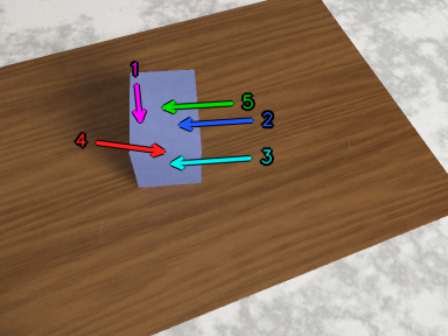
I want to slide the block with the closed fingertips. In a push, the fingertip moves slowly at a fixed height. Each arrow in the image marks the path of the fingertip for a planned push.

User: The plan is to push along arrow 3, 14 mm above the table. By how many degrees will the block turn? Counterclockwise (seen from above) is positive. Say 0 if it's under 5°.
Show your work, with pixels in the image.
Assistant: The push goes from (249, 158) to (172, 163).
In the image, it goes mostly left.
The center of mass is at (166, 129). Projected to the push's height, it's at (167, 135).
The push's line passes below the center of mass.
Pushing left, below the center of mass, turns it clockwise.
Answer: -42
